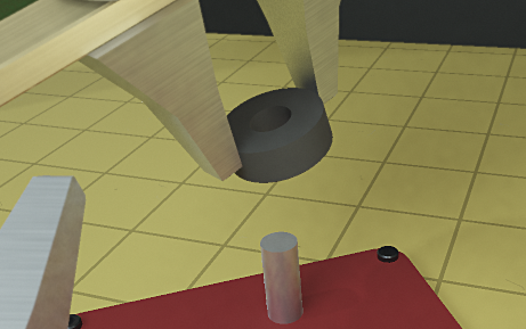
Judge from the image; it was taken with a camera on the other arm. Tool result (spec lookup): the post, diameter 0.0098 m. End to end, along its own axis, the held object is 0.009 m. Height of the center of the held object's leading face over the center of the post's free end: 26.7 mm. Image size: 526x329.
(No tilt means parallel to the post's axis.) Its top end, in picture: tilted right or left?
left
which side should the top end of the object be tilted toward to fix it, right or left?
right
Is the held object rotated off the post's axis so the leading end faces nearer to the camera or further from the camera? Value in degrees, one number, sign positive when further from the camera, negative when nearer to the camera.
+9
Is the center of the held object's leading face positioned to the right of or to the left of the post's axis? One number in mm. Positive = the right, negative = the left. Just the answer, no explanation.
+2.7
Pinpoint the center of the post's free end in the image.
(278, 241)
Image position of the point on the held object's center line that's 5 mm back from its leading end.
(275, 132)
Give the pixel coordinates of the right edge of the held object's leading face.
(332, 135)
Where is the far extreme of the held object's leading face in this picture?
(276, 121)
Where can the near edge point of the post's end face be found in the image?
(279, 252)
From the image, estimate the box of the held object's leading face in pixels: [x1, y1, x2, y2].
[231, 117, 333, 183]
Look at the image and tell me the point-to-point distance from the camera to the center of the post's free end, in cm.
18.4 cm
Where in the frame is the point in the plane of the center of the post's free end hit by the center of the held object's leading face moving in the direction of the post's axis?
(289, 240)
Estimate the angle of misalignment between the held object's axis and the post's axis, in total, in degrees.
16
